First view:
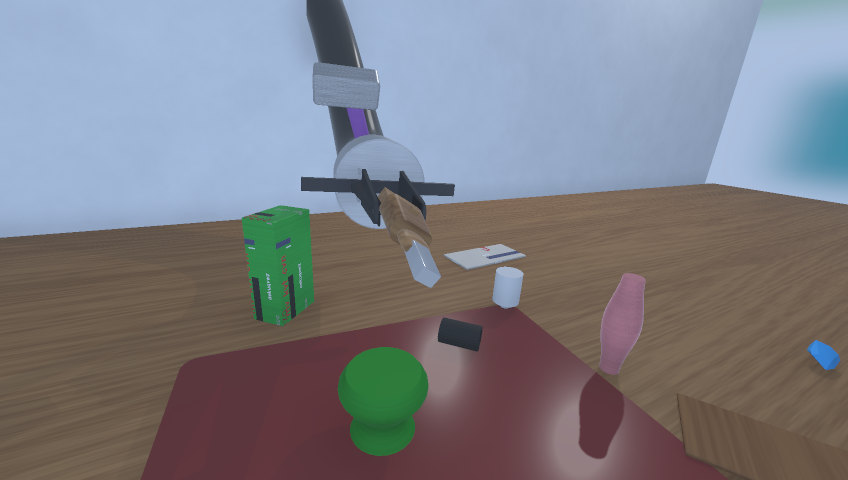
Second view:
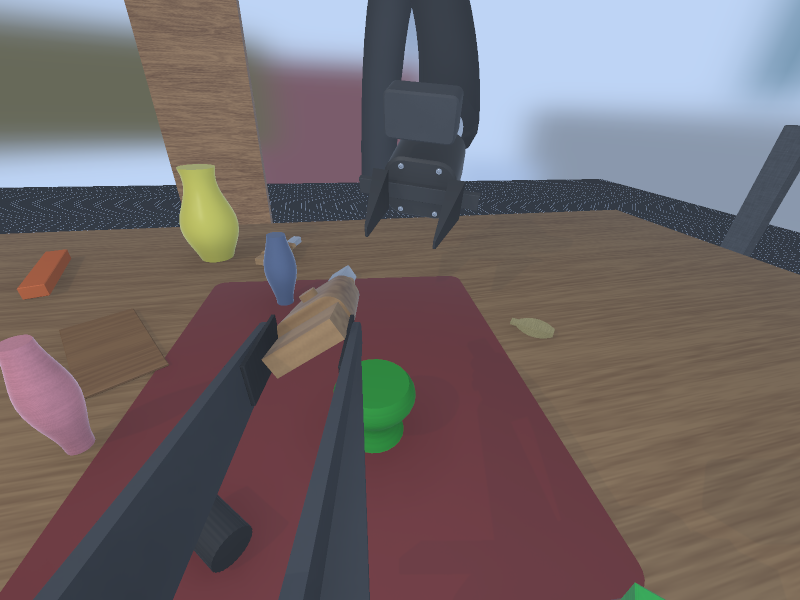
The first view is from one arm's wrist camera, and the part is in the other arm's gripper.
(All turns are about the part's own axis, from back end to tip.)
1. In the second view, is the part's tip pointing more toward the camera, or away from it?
Away
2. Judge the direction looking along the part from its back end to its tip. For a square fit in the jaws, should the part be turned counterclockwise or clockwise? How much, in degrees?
Clockwise, 31.9 deg
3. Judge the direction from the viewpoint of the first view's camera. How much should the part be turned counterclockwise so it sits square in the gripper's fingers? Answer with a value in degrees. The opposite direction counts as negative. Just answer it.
31.9
